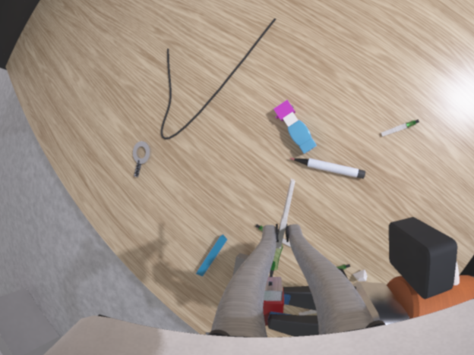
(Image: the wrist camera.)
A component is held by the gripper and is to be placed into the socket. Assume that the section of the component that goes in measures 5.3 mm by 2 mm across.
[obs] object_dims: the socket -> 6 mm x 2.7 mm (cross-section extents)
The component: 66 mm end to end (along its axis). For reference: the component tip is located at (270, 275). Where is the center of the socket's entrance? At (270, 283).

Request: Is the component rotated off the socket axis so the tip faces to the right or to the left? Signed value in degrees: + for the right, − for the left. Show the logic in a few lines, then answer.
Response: Tip at (270, 275)
50 mm back along its center line: (287, 205)
If it were straight, that would be at (274, 203)
The difference has a component of 13.1 px to the right
At about 1.68 px/mm, that's 13.1 / 1.68 = 7.8 mm
Its tail end leans asin(7.8 / 50) = 9° that way, so its tip points to the left
Answer: -9
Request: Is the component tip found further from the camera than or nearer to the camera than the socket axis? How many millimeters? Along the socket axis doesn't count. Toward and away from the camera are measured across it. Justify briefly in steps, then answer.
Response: Tip at (270, 275), socket at (270, 283)
Gap along the axis ≈ 5.4 mm
Pushed straight in, it lands at (270, 282)
Its miss has a component of 1.1 px further from the camera
Scale that way ≈ 0.78 px/mm
Offset = 1.1 / 0.78 = 1.4 mm
Answer: 1.4 mm further
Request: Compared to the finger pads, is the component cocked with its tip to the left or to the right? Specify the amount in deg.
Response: 12 degrees left
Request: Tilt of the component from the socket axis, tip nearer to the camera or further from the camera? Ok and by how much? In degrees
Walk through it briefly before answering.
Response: If it were straight, the component would be seen about 59° from end-on
It's seen about 58° from end-on
Its tail end leans 59 - 58 = 1° nearer to the camera, so its tip points further from the camera
Answer: 1 degree further
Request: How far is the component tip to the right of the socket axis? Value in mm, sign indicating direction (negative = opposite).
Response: 0.1
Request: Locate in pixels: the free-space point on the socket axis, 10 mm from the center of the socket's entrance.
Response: (270, 270)
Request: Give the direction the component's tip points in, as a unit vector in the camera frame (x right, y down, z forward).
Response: [-0.19, 0.98, 0.06]
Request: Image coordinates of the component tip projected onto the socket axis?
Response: (270, 276)
